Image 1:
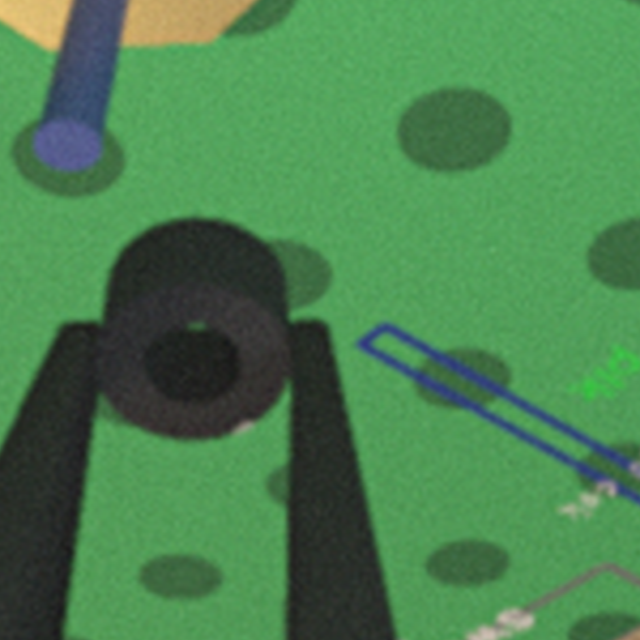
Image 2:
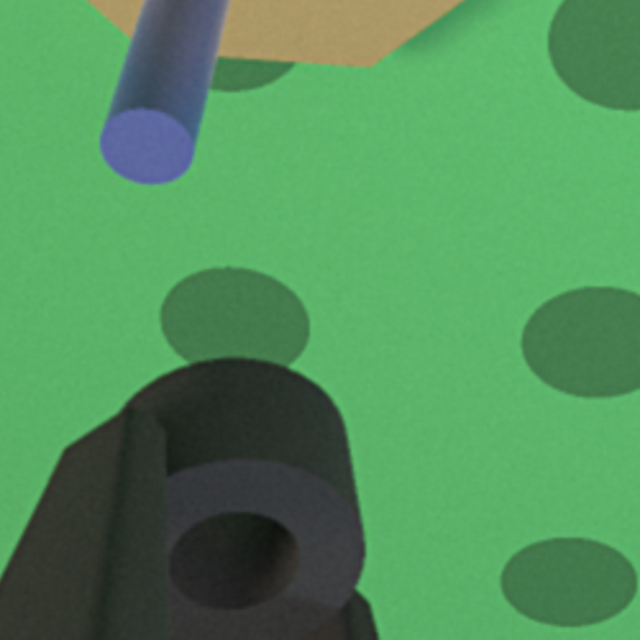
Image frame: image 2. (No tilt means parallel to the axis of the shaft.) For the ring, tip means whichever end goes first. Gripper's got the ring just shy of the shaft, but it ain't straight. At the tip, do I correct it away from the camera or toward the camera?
Toward
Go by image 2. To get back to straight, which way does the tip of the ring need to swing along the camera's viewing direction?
Toward the camera
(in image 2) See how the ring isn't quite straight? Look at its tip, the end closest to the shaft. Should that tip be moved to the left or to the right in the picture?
Right
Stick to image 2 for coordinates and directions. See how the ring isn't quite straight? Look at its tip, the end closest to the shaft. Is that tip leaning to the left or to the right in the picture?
Left
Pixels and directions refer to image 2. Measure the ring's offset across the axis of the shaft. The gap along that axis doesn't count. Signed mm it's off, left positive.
-13 mm
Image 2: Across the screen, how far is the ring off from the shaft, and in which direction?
13 mm to the right
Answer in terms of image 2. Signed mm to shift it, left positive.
13 mm
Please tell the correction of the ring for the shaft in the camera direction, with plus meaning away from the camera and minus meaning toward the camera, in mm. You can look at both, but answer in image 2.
-13 mm
